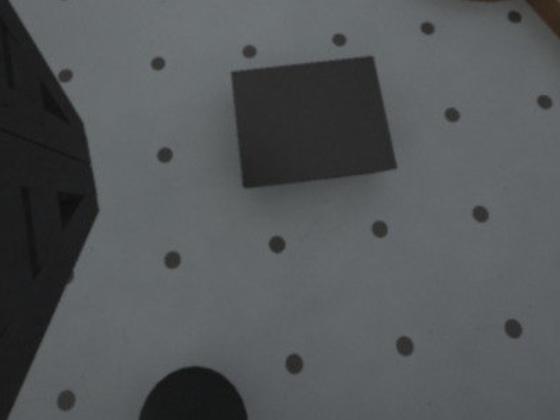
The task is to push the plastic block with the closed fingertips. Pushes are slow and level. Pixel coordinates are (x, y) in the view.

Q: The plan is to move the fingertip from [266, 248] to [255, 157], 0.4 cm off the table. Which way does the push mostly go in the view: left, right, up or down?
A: up

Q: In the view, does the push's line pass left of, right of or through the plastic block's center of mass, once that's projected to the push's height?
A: Left of it

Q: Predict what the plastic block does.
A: It slides, and turns clockwise by about 30° (seen from above).
